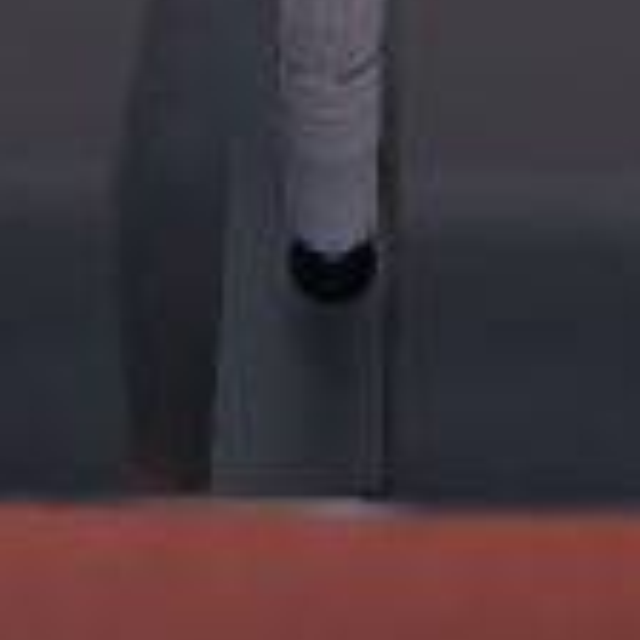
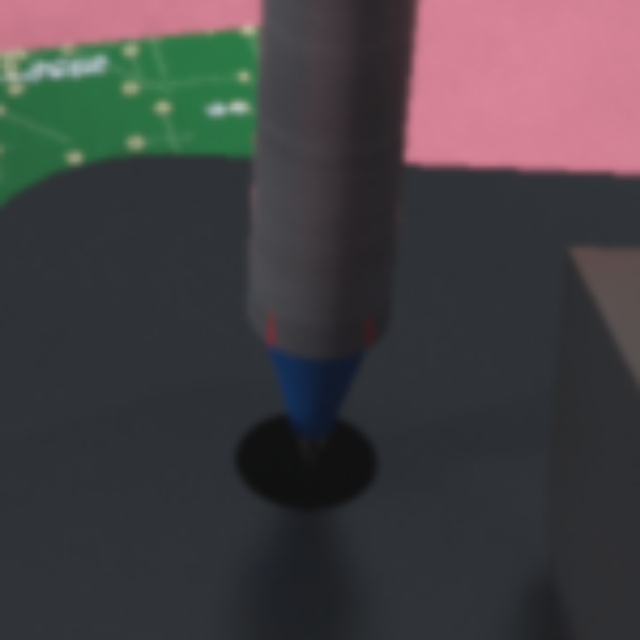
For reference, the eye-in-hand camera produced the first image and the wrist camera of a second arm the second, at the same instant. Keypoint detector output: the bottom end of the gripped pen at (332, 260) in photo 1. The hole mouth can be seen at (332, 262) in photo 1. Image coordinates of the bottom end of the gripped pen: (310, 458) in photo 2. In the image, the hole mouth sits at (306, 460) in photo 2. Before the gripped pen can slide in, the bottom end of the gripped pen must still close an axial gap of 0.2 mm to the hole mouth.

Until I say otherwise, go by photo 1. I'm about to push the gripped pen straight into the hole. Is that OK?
Yes. It's lined up and straight, so guide it straight in.
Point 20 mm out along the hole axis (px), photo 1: (330, 159)
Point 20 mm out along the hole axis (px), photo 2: (326, 150)
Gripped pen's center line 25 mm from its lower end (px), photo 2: (336, 59)
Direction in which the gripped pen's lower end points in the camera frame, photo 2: [-0.04, 0.69, 0.73]
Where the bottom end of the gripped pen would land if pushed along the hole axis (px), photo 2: (309, 460)
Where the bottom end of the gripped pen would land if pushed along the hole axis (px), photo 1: (332, 261)
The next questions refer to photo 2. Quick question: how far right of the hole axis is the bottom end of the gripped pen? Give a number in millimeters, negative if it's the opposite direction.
+0.2
